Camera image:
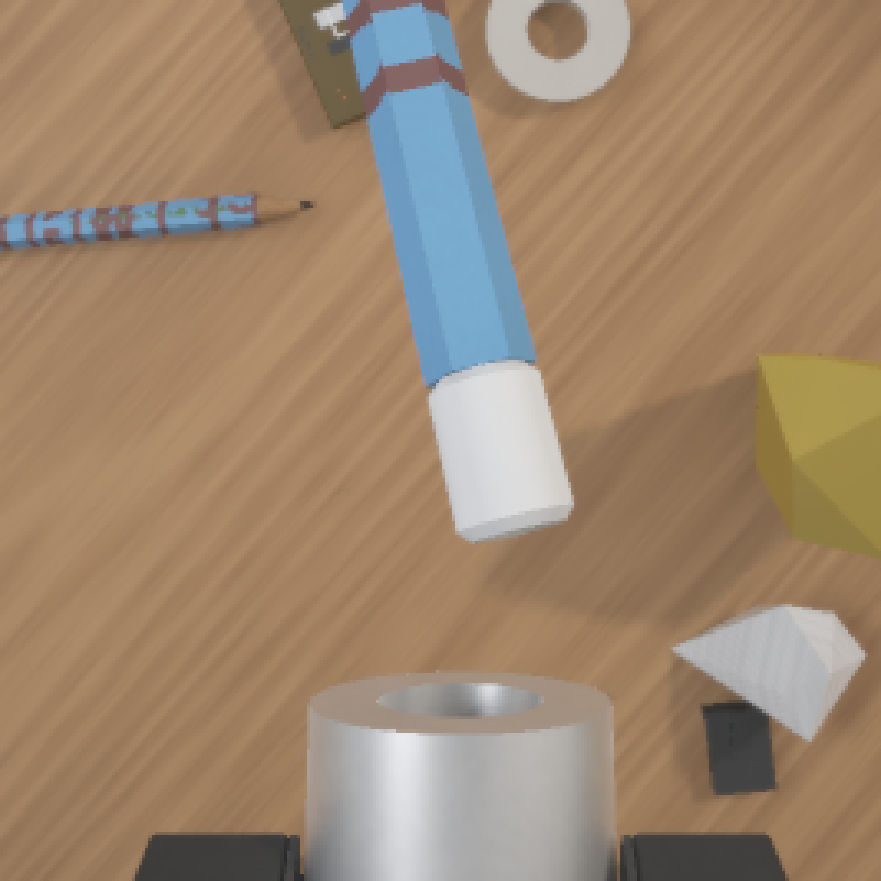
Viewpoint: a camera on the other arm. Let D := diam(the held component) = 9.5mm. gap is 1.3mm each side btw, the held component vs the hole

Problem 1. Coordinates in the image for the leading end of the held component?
[518, 532]
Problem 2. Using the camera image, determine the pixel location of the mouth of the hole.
[460, 699]
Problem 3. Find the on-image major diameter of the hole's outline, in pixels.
164 px
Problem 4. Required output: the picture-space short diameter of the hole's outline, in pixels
34 px
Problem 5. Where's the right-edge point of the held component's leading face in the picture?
[564, 520]
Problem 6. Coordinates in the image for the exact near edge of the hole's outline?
[458, 717]
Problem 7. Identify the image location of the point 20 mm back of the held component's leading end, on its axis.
[461, 289]
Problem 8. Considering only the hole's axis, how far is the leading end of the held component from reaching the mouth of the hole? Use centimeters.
1.16 cm
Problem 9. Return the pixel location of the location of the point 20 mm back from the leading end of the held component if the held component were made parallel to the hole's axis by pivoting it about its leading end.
[515, 277]
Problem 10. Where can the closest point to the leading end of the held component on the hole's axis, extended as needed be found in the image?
[460, 533]
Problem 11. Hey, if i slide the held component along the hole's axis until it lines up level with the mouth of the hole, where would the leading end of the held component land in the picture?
[520, 694]
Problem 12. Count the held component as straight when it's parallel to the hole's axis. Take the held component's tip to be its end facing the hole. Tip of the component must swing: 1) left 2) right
1
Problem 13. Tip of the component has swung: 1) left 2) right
2
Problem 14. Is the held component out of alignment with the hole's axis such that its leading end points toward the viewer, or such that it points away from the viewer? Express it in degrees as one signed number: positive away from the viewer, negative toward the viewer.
-7
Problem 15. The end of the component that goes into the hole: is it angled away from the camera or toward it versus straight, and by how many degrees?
Toward the camera, 7°
